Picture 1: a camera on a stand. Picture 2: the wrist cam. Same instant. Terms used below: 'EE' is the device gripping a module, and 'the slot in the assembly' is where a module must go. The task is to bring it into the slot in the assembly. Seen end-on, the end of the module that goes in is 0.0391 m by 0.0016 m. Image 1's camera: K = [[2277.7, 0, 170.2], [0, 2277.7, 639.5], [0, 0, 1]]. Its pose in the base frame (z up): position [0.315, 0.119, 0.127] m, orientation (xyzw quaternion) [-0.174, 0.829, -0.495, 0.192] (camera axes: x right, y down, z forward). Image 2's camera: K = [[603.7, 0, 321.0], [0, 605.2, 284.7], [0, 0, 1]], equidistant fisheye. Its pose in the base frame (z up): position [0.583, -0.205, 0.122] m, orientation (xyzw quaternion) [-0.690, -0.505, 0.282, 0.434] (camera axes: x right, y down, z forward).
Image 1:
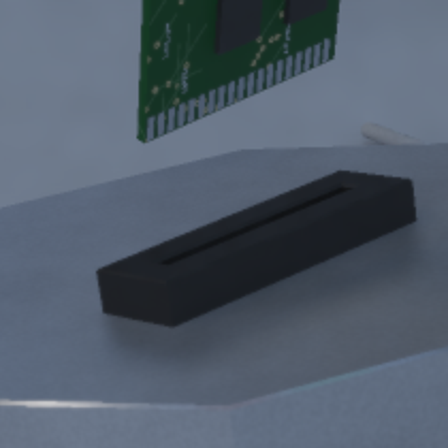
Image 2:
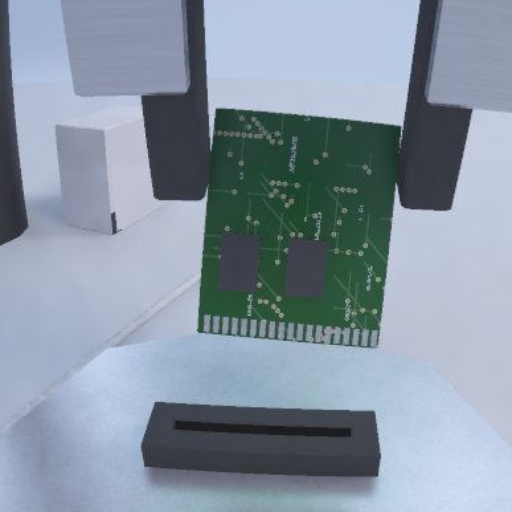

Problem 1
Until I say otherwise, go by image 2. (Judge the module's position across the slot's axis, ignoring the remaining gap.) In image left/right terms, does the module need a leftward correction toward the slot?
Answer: Yes

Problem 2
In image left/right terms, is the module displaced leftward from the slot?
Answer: No

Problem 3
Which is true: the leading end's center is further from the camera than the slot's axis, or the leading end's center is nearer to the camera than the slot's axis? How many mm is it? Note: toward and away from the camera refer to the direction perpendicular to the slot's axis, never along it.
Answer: 4.9 mm further

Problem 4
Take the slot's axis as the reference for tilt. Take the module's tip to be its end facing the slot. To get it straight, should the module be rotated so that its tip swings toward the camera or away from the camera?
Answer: Away from the camera

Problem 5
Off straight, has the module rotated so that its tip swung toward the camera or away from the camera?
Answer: Toward the camera

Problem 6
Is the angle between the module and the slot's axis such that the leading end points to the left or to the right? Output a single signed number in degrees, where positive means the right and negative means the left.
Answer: -4.1

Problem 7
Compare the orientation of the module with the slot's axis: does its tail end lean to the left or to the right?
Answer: right

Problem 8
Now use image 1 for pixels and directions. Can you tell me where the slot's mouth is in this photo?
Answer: (258, 222)

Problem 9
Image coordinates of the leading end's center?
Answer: (238, 98)

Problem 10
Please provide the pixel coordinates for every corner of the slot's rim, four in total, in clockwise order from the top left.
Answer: (154, 261), (341, 183), (356, 185), (168, 263)

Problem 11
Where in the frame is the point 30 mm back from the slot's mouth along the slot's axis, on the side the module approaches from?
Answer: (231, 25)

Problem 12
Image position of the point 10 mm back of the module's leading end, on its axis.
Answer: (242, 36)

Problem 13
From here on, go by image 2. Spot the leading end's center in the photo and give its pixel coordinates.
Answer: (287, 340)

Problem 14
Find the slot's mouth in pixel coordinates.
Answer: (261, 428)

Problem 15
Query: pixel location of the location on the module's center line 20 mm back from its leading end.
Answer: (296, 247)

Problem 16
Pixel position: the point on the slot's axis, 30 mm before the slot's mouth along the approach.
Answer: (261, 314)

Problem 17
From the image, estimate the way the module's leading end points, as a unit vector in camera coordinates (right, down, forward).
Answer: [-0.10, 0.99, 0.14]

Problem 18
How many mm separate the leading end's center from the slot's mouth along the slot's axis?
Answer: 20.8 mm

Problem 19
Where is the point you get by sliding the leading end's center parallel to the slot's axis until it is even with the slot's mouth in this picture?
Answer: (285, 414)

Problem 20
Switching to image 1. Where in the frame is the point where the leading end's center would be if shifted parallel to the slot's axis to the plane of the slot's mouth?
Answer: (256, 236)
